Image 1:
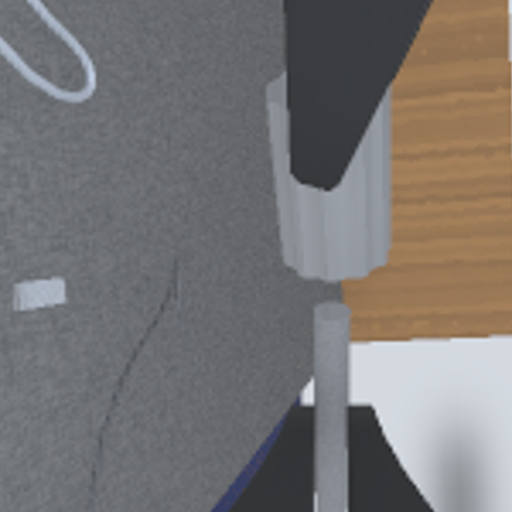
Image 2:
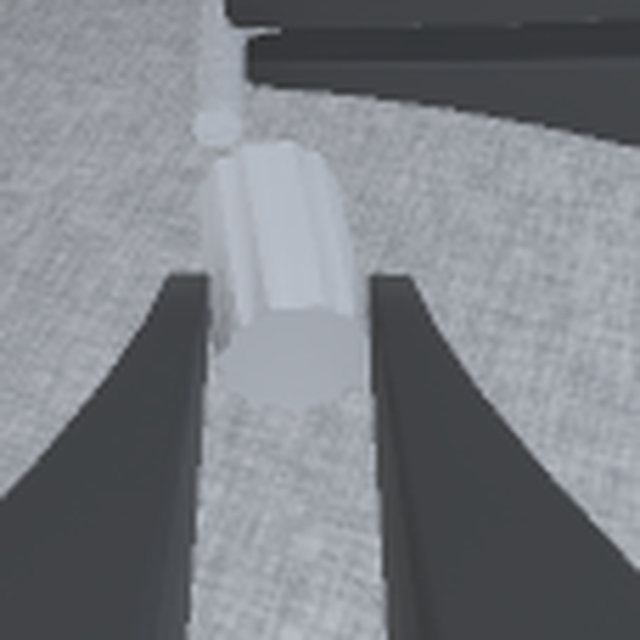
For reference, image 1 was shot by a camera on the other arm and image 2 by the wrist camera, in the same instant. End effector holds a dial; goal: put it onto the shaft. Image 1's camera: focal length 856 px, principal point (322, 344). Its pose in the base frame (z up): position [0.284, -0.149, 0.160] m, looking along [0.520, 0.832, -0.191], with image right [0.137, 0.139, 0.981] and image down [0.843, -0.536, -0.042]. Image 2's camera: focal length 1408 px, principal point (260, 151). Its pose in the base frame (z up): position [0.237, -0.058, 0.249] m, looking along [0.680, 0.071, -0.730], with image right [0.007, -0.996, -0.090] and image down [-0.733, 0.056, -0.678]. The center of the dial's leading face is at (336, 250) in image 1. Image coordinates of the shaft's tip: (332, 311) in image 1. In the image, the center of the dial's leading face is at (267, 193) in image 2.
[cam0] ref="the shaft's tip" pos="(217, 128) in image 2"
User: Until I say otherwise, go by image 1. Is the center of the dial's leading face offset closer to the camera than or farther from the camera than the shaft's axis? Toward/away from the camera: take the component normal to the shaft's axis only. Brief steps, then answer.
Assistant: Image 1: leading end at (336, 250), shaft at (332, 311)
Image 2: leading end at (267, 193), shaft at (217, 128)
Let g be the gap along the axis, d the offset away from image 1's camera, and s the offset to the right in image 1
s ≈ 0.5 mm
In image 1 it looks 8.1 mm out along the axis: 0.86 g + 0.51 d = 8.1
In image 2 it looks 5.6 mm across the axis (right is positive): -0.96 d - 0.28 s = 5.6
Solving: g = 13.0 mm, d = -6.0 mm
=> closer
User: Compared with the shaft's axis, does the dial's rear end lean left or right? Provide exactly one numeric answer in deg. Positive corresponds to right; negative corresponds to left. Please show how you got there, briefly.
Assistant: Leading end at (336, 250)
10 mm back along its center line: (332, 182)
If it were straight, that would be at (336, 178)
The difference has a component of 4.1 px left
At about 7.98 px/mm, that's 4.1 / 7.98 = 0.5 mm
Its rear end leans asin(0.5 / 10) = 3° that way, so its leading end points right
=> -3
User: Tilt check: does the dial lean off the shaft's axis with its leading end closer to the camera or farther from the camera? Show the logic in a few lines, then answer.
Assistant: Leading end at (336, 250)
10 mm back along its center line: (332, 182)
If it were straight, that would be at (336, 178)
The difference has a component of 3.8 px closer to the camera
At about 3.04 px/mm, that's 3.8 / 3.04 = 1.2 mm
Its rear end leans asin(1.2 / 10) = 7° that way, so its leading end points farther from the camera
=> farther
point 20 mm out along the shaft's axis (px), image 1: (332, 182)
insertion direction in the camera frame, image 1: [0.00, 0.84, 0.54]
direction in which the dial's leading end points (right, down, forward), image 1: [0.06, 0.77, 0.64]
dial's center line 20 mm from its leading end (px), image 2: (292, 339)
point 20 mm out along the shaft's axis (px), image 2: (208, 253)
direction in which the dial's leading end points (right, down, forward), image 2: [-0.11, -0.65, 0.75]
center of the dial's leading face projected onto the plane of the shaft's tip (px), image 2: (269, 116)
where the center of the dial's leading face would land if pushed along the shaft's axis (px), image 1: (335, 332)
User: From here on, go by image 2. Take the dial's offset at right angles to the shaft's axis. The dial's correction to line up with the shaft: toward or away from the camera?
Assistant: Away
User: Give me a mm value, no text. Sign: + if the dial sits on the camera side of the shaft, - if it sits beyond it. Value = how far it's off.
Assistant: 2.0
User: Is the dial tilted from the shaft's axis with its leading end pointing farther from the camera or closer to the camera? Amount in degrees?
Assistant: closer, 1°
